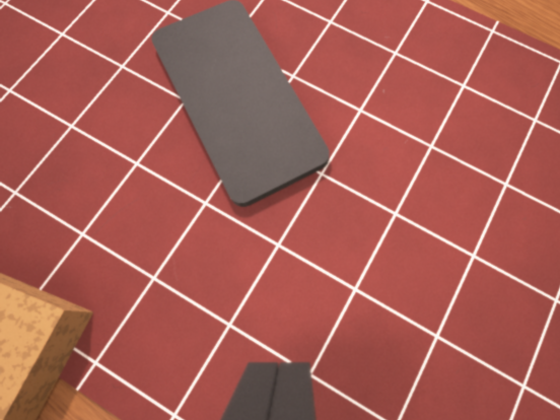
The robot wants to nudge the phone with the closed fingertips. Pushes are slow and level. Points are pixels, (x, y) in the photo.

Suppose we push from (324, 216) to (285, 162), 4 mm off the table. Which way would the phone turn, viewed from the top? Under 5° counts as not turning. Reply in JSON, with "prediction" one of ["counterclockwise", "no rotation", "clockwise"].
{"prediction": "no rotation"}
